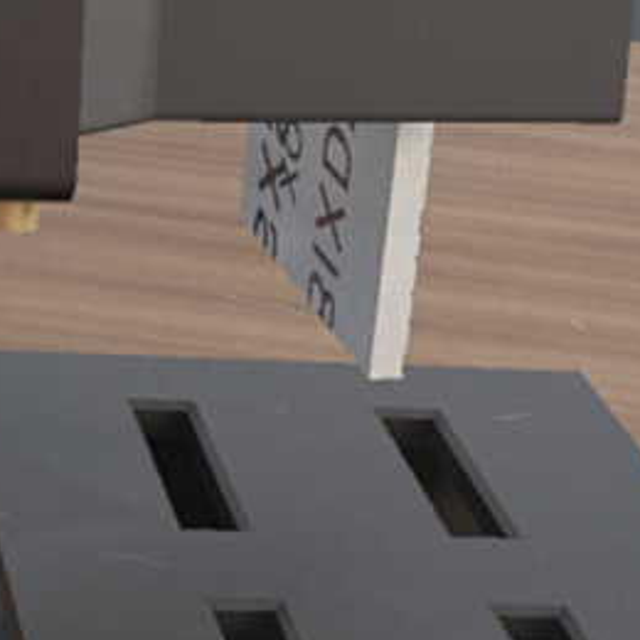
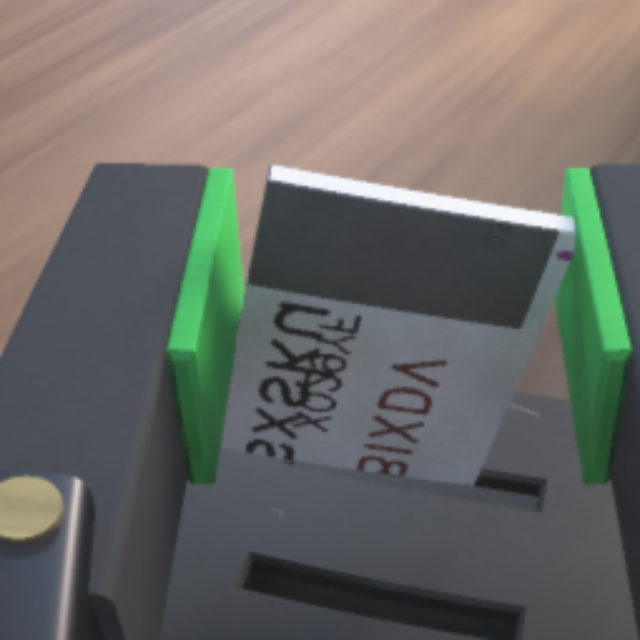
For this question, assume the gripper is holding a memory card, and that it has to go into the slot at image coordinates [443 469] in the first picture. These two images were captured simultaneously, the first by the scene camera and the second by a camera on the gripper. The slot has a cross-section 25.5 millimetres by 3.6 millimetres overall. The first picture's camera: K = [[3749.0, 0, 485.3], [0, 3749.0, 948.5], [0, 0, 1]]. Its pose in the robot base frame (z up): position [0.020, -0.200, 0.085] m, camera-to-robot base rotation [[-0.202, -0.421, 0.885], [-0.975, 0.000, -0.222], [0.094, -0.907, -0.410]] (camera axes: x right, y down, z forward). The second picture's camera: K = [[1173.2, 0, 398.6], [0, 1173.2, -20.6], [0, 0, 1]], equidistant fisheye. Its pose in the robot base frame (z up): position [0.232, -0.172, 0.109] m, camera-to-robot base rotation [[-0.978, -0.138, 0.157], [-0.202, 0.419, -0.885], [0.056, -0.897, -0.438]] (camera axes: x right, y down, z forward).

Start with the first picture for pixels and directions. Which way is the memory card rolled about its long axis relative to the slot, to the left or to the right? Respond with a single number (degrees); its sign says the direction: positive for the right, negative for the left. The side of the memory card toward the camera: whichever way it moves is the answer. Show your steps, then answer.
Across its lower end, its midline runs from (301,297) to (333,295)
Matched to the slot, that would run from (300,295) to (333,297)
So it's rolled about 12° to the right
=> 12
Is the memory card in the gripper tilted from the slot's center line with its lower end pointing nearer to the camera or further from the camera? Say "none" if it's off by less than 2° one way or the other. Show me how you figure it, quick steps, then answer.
If it were straight, the memory card would be seen about 75° from end-on
It's seen about 66° from end-on
Its back end leans 75 - 66 = 9° nearer to the camera, so its lower end points further from the camera
=> Further
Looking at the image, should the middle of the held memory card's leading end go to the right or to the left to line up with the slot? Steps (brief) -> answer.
Lower end at (317,296), slot at (443,469)
Gap along the axis ≈ 9.3 mm
Pushed straight in, it lands at (306,439)
Its miss has a component of 139.1 px to the left
Scale that way ≈ 15.85 px/mm
Offset = 139.1 / 15.85 = 8.8 mm
=> Right
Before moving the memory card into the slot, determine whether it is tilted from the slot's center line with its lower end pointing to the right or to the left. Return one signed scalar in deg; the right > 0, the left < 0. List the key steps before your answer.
Lower end at (317,296)
10 mm back along its center line: (333,145)
If it were straight, that would be at (329,137)
The difference has a component of 5.3 px to the right
At about 16.34 px/mm, that's 5.3 / 16.34 = 0.3 mm
Its back end leans asin(0.3 / 10) = 2° that way, so its lower end points to the left
=> -2
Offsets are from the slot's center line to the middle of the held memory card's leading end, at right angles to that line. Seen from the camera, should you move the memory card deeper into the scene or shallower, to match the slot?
Shallower
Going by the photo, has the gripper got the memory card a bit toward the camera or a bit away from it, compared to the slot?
A bit away from the camera, 3.9 mm.
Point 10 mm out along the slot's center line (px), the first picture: (457,313)
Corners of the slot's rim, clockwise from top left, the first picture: (379,409), (433,411), (512,536), (454,534)
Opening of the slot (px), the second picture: (415,473)
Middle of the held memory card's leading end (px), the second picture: (345,460)
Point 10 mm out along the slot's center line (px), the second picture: (422,408)
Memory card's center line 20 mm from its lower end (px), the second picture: (392,312)
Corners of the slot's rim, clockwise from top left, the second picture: (298,436), (541,482), (537,508), (288,461)
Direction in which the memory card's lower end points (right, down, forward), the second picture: [-0.22, 0.86, 0.46]
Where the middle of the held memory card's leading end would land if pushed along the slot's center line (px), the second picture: (343,520)
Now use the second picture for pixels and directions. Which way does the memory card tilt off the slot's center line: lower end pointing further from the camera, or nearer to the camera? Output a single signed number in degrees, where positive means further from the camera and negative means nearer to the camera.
2
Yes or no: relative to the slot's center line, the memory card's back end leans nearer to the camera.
Yes
